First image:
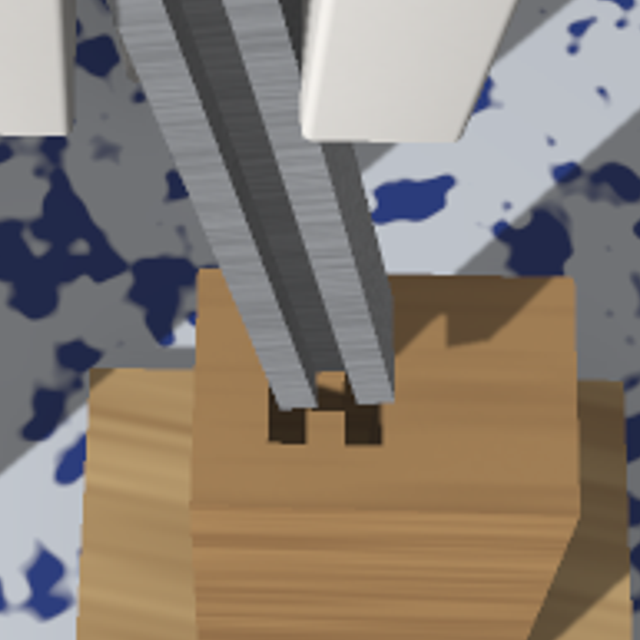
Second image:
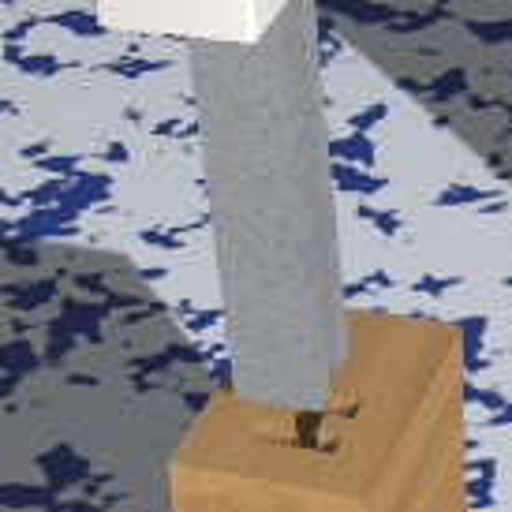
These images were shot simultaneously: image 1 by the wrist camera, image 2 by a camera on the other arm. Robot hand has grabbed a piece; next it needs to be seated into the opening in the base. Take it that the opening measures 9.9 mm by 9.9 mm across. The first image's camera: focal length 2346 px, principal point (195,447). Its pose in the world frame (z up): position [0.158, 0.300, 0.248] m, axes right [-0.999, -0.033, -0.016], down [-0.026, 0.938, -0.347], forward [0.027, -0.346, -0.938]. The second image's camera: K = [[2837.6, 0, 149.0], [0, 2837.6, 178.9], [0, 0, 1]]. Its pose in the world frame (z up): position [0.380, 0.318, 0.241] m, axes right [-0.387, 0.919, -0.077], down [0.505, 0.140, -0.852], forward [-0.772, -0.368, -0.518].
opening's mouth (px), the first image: (326,391)
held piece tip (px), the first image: (337,354)
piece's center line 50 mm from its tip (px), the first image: (243,76)
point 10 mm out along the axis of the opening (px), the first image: (330,346)
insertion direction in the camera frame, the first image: [0.02, 0.35, 0.94]
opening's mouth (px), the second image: (305,418)
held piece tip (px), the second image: (292,377)
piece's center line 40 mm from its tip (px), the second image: (258,86)
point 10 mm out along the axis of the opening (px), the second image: (300,342)
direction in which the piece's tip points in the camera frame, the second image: [0.12, 0.76, 0.64]
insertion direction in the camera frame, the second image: [0.08, 0.85, 0.52]
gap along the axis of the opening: 4.6 mm
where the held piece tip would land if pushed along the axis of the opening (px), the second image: (295,412)
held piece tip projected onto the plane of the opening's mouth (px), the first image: (335,375)
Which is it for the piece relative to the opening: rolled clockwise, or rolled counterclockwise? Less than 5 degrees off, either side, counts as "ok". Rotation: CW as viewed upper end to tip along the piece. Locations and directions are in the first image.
ok
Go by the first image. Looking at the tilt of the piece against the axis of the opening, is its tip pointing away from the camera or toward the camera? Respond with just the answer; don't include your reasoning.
away
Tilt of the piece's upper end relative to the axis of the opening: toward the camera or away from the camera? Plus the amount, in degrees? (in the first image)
toward, 2.2 degrees
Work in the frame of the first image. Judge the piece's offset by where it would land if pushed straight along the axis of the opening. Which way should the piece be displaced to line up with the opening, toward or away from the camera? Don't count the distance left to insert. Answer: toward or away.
toward
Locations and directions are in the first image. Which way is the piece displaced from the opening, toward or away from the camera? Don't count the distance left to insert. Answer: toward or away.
away
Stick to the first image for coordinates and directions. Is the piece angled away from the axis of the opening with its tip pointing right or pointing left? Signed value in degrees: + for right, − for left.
9.1
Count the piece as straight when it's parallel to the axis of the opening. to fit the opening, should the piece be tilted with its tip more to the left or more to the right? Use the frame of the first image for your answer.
left
